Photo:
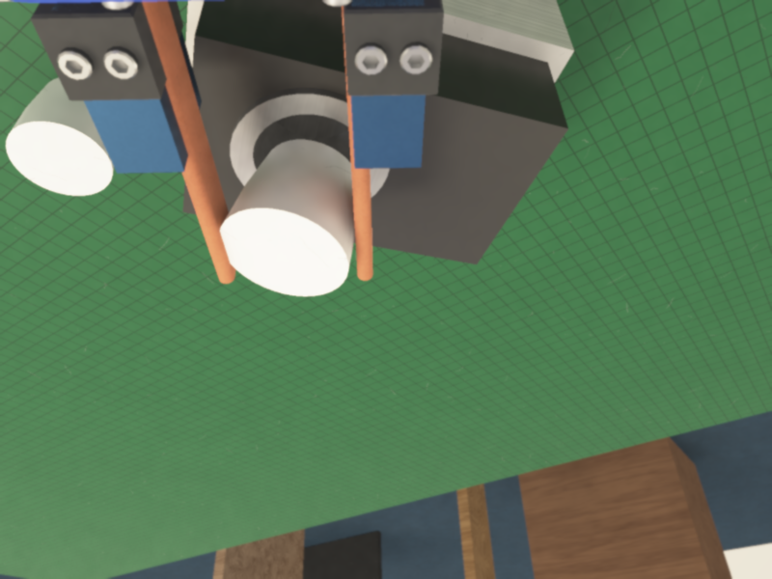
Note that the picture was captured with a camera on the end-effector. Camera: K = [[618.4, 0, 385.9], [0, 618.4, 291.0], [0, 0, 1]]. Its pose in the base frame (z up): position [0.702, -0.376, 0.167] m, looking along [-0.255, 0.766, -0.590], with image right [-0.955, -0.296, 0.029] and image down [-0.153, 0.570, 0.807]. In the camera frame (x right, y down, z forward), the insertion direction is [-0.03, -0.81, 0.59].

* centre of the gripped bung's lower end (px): [312, 178]
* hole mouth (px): [311, 161]
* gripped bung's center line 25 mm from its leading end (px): [288, 242]
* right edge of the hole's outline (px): [368, 166]
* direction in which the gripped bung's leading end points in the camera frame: [0.18, -0.79, 0.59]
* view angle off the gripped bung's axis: 46 degrees
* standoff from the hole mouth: 3.0 mm
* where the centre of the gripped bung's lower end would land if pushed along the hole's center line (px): [312, 170]
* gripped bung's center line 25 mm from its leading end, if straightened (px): [308, 244]

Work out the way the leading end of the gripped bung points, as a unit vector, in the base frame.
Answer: [-0.20, -0.05, -0.98]

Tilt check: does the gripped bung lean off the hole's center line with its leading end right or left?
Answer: right

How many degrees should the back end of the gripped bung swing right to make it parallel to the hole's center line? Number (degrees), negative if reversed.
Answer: 12

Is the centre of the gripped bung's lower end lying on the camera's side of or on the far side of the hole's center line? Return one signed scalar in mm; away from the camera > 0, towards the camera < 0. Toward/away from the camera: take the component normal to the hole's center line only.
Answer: 3.5

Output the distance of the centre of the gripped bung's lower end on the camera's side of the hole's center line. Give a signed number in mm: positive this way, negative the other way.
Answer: -3.5

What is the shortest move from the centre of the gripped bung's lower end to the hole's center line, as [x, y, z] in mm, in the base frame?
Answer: [1.2, -3.4, 0.0]

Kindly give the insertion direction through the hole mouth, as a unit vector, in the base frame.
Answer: [0.00, 0.00, -1.00]
